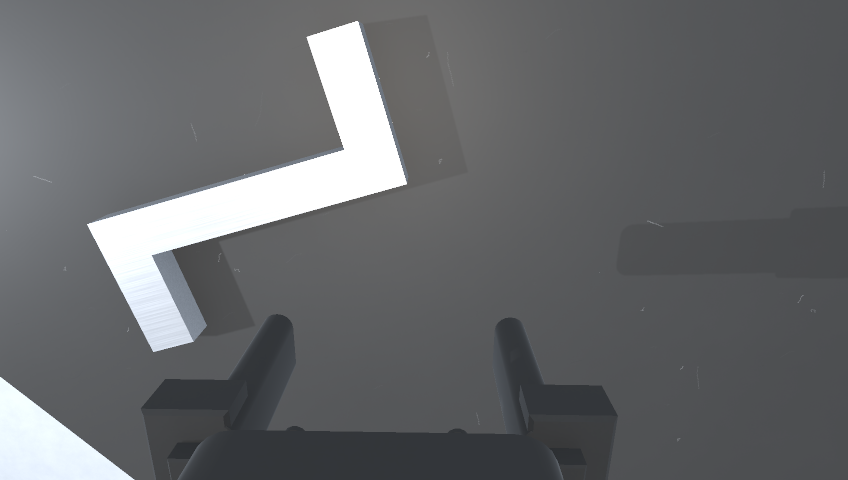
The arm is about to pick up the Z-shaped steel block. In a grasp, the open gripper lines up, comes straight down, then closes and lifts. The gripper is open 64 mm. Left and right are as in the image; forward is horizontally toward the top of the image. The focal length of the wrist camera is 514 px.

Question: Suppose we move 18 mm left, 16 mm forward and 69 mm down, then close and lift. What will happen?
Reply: A finger hits the Z-shaped steel block on the way in.

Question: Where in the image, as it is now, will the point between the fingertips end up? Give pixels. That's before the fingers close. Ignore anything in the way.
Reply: (361, 231)

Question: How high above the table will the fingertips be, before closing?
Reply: 7 mm

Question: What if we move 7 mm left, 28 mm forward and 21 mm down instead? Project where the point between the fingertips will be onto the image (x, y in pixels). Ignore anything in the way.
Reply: (376, 243)

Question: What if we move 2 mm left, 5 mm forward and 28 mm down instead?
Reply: (392, 294)

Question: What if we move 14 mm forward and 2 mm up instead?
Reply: (392, 309)

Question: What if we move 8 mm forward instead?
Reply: (393, 323)

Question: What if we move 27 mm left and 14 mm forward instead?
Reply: (308, 305)

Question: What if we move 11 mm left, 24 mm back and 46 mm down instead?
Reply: (375, 339)
